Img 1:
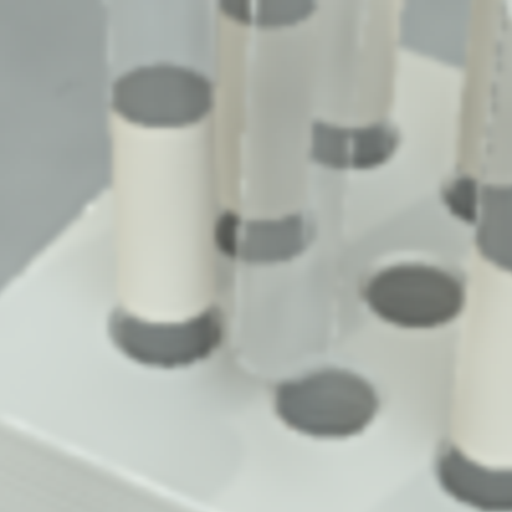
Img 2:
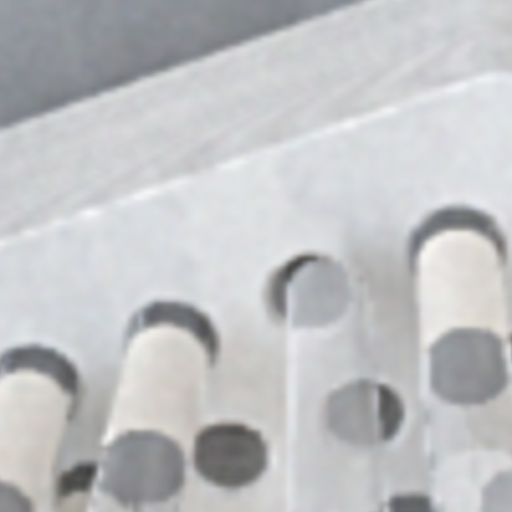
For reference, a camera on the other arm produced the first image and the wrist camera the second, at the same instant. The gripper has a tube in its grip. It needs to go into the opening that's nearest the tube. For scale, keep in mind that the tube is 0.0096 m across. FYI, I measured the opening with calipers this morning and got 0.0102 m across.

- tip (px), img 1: (282, 353)
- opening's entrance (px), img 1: (327, 394)
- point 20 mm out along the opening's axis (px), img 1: (336, 236)
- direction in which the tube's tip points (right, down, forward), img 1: [-0.07, 0.73, 0.68]
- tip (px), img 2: (327, 289)
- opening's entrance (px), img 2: (311, 296)
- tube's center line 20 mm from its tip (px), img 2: (332, 389)
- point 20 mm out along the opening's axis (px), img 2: (305, 379)
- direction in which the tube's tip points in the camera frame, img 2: [-0.05, -0.58, 0.81]
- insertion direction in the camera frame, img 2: [0.00, -0.51, 0.86]
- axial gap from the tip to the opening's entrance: 6.2 mm
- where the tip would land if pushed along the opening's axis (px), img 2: (329, 266)
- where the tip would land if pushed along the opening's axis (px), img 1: (280, 400)

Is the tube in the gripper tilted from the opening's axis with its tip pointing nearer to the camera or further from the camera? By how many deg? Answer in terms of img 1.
nearer, 5°

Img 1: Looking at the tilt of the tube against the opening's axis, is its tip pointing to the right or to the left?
left

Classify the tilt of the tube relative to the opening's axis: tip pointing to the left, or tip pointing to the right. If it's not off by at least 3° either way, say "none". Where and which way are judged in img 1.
none

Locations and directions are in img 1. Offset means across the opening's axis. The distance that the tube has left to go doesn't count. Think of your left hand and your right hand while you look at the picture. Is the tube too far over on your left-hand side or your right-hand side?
It's too far over on the left-hand side.

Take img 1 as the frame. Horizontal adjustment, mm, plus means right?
4.5 mm

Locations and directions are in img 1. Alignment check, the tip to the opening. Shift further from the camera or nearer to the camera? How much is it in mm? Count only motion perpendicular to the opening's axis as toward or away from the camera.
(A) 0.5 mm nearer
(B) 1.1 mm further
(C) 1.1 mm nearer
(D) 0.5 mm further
B
